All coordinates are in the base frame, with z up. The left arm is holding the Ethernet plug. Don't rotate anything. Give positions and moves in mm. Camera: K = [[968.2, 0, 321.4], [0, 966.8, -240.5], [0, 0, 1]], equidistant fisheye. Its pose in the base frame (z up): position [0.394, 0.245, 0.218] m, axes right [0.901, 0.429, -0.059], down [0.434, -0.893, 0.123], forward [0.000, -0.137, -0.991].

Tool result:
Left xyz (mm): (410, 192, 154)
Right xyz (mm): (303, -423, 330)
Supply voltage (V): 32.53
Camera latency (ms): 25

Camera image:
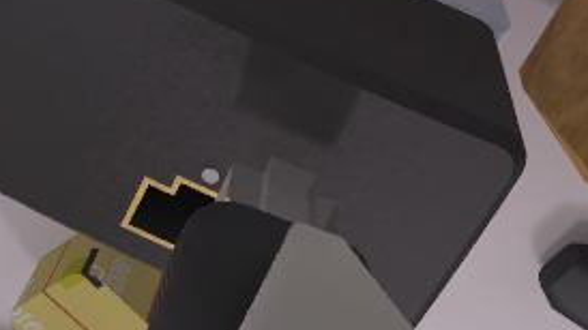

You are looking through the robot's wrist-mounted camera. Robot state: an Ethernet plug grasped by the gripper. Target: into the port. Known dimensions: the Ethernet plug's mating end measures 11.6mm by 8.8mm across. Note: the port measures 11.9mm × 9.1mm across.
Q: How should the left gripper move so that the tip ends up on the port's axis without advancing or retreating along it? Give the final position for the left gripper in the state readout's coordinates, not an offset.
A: (404, 178, 154)

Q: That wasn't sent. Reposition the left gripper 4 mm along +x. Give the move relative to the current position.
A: (4, 0, 0)
